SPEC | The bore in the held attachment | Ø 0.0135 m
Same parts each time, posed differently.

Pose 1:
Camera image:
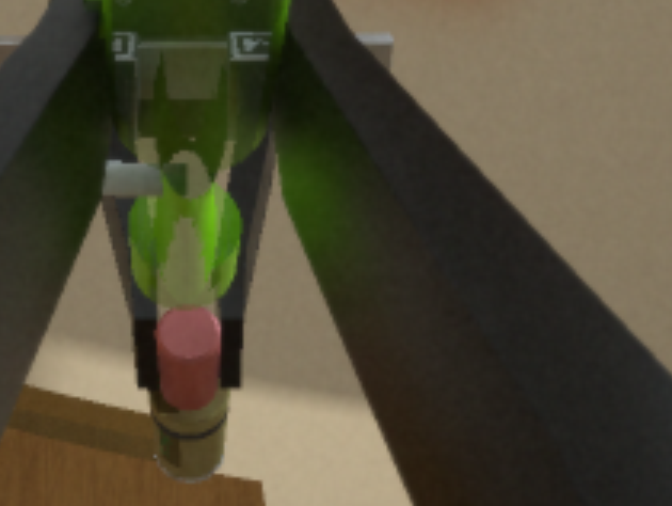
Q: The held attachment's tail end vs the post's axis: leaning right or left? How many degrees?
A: 1.3° right
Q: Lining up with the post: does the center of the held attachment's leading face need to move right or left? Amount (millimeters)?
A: 1 mm right
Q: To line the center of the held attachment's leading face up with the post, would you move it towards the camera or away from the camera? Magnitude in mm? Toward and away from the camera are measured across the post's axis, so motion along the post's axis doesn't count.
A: 2 mm towards
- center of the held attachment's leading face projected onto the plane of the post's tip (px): [184, 324]

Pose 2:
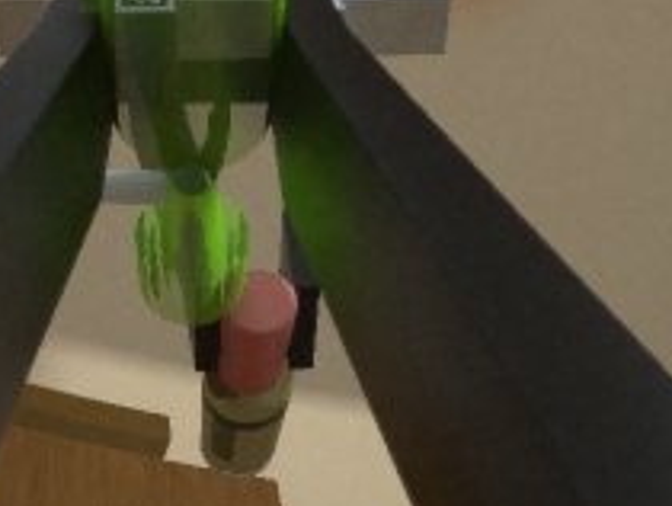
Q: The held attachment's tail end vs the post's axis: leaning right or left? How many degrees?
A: 0.0°
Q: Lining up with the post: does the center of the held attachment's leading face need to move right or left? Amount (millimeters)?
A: 11 mm right
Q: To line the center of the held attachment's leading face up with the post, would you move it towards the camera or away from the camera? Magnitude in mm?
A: 3 mm towards
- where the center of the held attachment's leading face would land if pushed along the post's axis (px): [191, 281]

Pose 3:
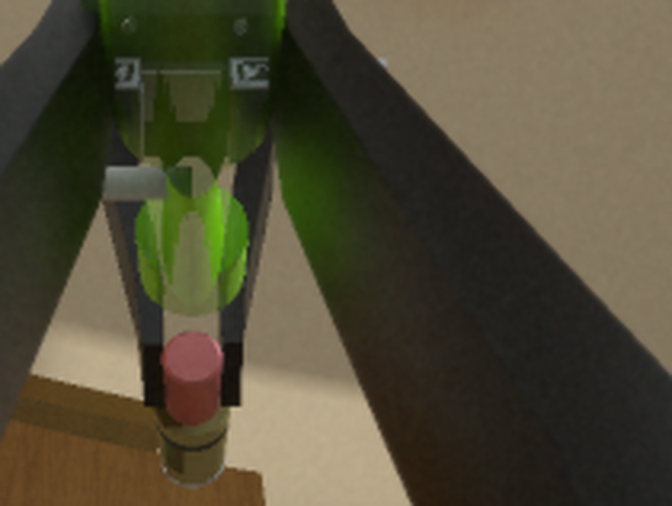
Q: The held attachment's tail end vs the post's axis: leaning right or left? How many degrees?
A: 0.0°
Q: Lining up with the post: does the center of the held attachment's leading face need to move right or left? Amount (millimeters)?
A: 0 mm
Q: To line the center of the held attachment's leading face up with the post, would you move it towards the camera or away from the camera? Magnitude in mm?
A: 0 mm
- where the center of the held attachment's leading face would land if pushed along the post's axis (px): [192, 357]

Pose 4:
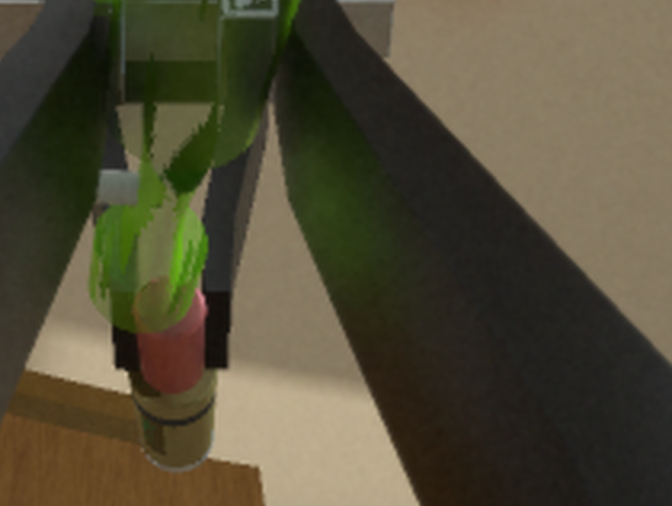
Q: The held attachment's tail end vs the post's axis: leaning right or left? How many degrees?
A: 7.9° right
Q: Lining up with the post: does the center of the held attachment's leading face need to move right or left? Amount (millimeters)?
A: 4 mm right
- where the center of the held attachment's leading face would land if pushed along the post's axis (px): [143, 306]

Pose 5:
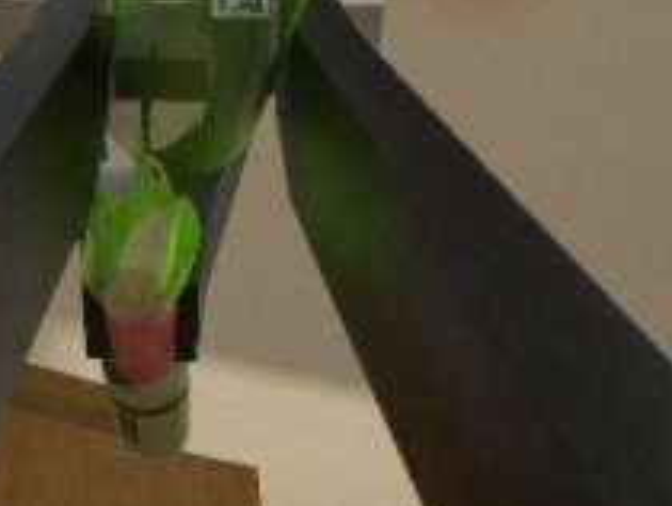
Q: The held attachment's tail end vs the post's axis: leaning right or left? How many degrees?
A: 8.7° right
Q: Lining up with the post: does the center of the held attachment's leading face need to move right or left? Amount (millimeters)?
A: 0 mm
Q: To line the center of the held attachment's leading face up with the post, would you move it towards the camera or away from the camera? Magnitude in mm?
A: 0 mm
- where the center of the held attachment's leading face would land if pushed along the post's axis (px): [137, 296]

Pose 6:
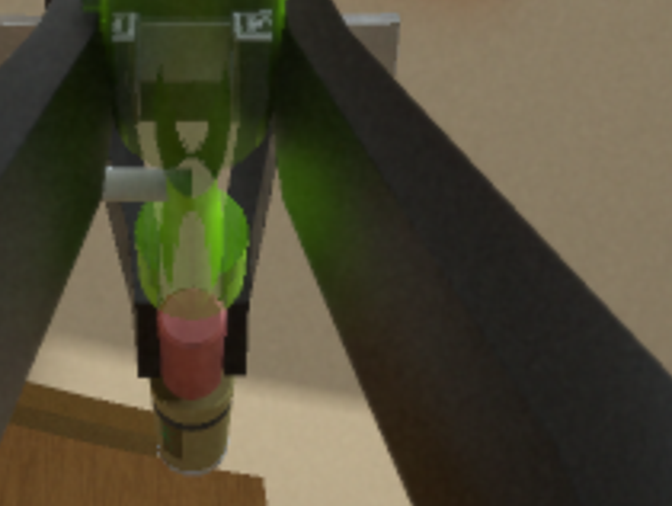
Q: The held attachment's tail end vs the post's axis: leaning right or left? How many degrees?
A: 0.1° right
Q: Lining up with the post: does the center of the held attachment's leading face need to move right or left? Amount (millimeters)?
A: 0 mm
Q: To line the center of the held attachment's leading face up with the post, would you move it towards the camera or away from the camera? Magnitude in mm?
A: 0 mm
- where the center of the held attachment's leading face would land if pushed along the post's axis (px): [191, 315]

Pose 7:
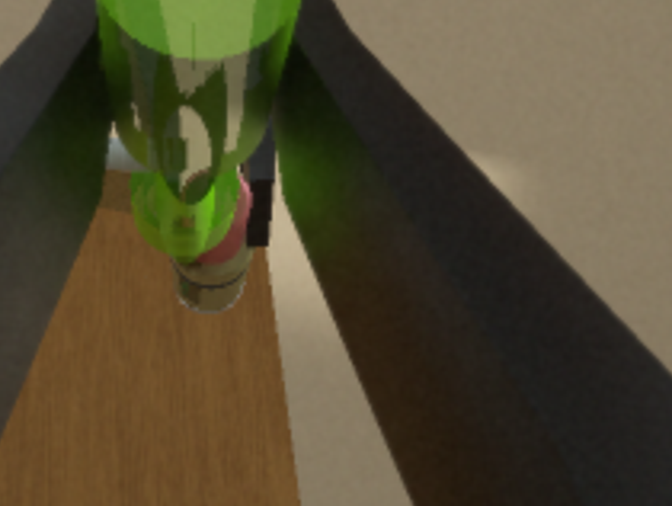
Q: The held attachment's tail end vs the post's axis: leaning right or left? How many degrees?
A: 1.4° right
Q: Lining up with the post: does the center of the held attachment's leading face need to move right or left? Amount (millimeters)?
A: 6 mm right
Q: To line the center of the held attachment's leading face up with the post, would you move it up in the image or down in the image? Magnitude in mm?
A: 2 mm up
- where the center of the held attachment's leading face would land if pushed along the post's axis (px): [183, 210]

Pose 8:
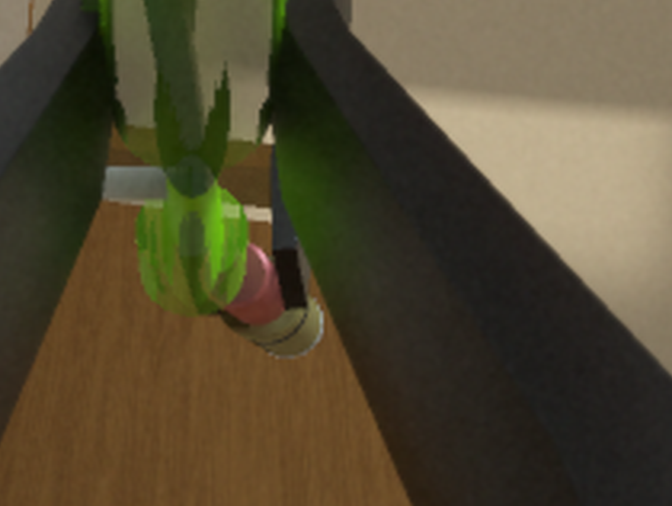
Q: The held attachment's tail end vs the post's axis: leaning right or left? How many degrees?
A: 10.1° right
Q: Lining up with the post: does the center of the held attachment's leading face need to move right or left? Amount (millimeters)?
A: 6 mm right
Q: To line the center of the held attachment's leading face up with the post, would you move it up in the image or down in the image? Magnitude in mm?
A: 1 mm up
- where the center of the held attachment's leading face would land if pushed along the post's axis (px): [202, 277]
